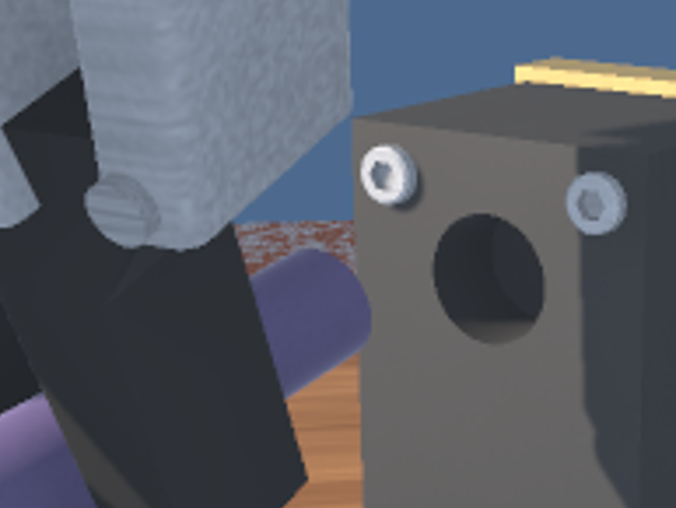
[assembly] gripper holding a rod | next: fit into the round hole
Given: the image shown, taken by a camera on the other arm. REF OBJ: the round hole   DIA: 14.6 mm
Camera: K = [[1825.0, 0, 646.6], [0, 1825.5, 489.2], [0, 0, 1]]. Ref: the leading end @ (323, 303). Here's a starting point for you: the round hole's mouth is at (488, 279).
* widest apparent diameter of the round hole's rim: 134 px
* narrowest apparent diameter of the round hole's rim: 108 px
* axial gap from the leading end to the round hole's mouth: 28.4 mm
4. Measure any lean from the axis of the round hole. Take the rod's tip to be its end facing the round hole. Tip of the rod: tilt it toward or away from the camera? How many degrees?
Away, 4°
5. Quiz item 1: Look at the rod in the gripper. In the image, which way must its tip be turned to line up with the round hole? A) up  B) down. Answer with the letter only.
B
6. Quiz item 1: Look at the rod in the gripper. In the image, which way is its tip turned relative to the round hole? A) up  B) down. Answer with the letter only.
A
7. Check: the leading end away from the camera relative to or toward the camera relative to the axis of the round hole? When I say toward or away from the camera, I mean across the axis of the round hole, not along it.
toward
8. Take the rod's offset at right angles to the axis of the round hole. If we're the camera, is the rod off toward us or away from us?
toward us
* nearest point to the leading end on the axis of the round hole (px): (326, 339)
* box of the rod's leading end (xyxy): [276, 248, 371, 358]
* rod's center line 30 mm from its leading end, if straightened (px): (95, 382)
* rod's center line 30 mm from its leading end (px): (102, 437)
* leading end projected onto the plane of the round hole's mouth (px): (486, 247)
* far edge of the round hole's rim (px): (438, 297)
